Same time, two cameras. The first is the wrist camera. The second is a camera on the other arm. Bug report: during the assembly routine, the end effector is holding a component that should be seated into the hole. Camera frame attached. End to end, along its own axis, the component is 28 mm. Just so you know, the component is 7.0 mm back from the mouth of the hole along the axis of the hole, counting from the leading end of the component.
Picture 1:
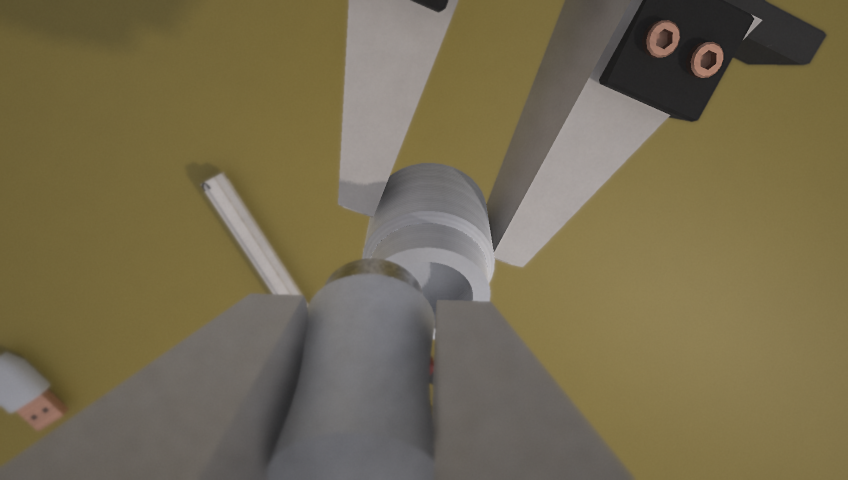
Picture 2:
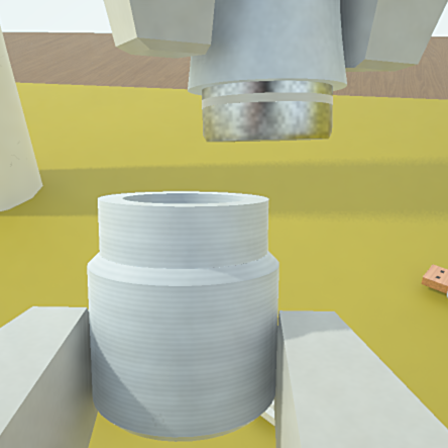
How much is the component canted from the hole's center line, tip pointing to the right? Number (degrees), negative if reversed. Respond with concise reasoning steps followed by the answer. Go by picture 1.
Tip at [373, 295]
20 mm back along its center line: [361, 415]
If it were straight, that would be at [355, 415]
The difference has a component of 6.4 px to the right
At about 8.77 px/mm, that's 6.4 / 8.77 = 0.7 mm
Its tail end leans asin(0.7 / 20) = 2° that way, so its tip points to the left
So: -2

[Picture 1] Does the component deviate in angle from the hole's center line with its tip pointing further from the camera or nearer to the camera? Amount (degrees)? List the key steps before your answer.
If it were straight, the component would be seen about 44° from end-on
It's seen about 43° from end-on
Its tail end leans 44 - 43 = 1° nearer to the camera, so its tip points further from the camera
So: 1 deg further

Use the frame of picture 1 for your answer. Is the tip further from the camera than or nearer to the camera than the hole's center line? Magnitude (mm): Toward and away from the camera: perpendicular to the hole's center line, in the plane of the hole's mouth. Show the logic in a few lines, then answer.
Picture 1: tip at [373, 295], hole at [427, 297]
Picture 2: tip at [266, 140], hole at [184, 197]
Let g be the gap along the axis, d the offset away from picture 1's camera, and s the offset to the right in picture 1
s ≈ -8.4 mm
In picture 1 it looks -0.1 mm out along the axis: 0.69 g + 0.73 d + 0.05 s = -0.1
In picture 2 it looks 6.6 mm out along the axis: 1.0 g + 0.08 d - 0.02 s = 6.6
Solving: g = 6.9 mm, d = -6.1 mm
So: 6.1 mm nearer

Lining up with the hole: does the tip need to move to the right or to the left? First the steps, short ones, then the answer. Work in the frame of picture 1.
Tip at [373, 295], hole at [427, 297]
Gap along the axis ≈ 7.0 mm
Pushed straight in, it lands at [378, 264]
Its miss has a component of 51.8 px to the left
Scale that way ≈ 6.14 px/mm
Offset = 51.8 / 6.14 = 8.4 mm
So: right
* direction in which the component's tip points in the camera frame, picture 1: [-0.01, -0.59, 0.80]
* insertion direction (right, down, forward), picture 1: [0.03, -0.59, 0.80]
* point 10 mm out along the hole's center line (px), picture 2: [184, 114]
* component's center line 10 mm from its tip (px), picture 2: [266, 48]
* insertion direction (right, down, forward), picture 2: [-0.01, 0.98, 0.17]
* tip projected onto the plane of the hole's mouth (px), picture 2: [265, 201]

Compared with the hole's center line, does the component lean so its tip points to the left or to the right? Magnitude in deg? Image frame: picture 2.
2 deg right

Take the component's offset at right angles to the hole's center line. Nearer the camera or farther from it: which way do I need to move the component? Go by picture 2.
Farther from it.

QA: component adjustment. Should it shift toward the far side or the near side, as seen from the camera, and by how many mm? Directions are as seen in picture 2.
Far side, 3.7 mm
